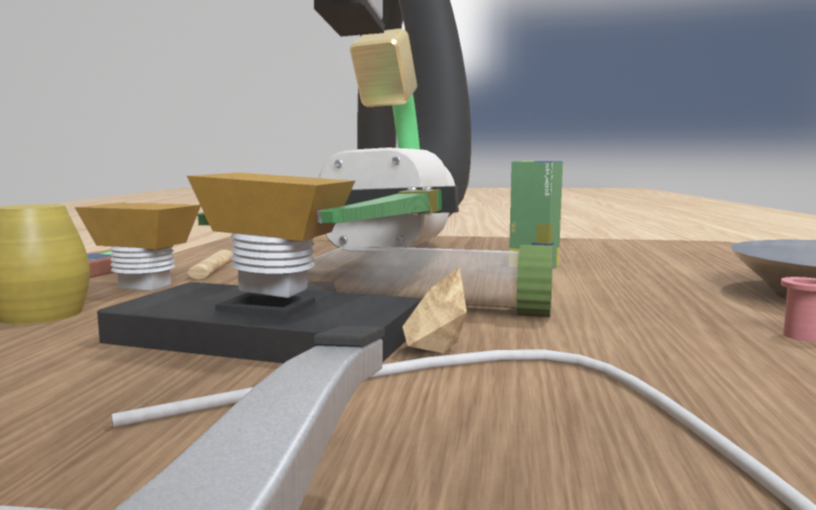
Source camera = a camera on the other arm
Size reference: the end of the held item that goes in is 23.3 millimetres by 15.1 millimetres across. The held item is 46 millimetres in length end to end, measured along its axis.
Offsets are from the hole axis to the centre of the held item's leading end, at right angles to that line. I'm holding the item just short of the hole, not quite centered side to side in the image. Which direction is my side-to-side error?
Rightward.

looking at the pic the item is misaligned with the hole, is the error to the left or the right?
to the right

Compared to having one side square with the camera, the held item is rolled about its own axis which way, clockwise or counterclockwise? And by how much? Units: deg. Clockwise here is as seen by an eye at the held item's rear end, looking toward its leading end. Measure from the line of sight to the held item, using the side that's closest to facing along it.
clockwise, 31°

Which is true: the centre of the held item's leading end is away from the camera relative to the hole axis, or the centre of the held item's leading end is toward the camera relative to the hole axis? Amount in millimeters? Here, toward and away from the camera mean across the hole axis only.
away, 4.6 mm

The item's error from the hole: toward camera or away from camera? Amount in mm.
Away from camera, 4.6 mm.

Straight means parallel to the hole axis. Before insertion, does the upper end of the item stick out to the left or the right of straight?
right

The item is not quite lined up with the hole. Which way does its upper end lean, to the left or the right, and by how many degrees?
To the right, 2°
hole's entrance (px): (266, 301)
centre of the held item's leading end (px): (273, 290)
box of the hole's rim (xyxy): [229, 295, 301, 307]
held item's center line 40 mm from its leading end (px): (273, 193)
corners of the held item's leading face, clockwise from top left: (240, 290), (259, 283), (305, 289), (288, 297)
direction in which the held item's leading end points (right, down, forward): [-0.05, 0.98, 0.18]
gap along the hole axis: 3.3 mm
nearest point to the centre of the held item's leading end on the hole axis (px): (266, 293)
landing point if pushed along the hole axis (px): (273, 298)
